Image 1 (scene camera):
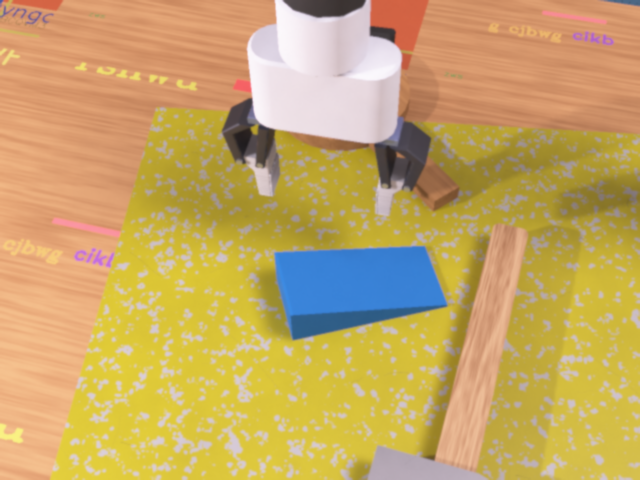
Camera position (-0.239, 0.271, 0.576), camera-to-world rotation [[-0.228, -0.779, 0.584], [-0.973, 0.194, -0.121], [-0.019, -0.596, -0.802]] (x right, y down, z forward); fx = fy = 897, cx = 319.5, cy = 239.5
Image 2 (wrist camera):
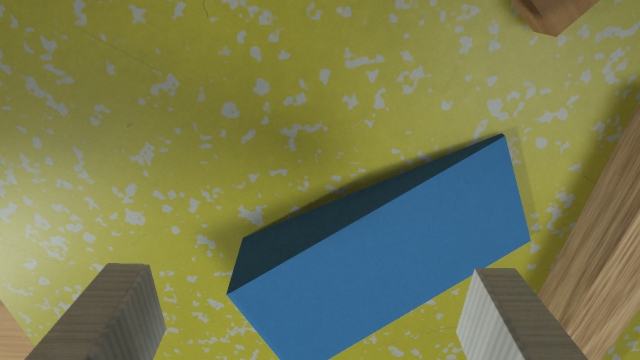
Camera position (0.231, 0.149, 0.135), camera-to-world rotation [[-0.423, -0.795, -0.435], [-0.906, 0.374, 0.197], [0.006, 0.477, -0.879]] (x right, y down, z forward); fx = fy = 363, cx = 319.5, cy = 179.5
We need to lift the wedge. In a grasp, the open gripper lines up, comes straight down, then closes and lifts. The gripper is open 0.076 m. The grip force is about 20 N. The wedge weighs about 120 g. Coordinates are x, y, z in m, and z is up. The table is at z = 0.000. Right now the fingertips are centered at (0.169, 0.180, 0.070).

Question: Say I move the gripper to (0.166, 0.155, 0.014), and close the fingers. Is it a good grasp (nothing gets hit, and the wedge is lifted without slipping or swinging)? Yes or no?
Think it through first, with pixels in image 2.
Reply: Open fingertips: (276, 167) and (478, 170)
Their height above the table: 0.014 m
Way in: clear.
The fingers overlap it by 0.002 m from their tips.
They meet a corner or a slope.
That's too steep for friction to hold.
Answer: No
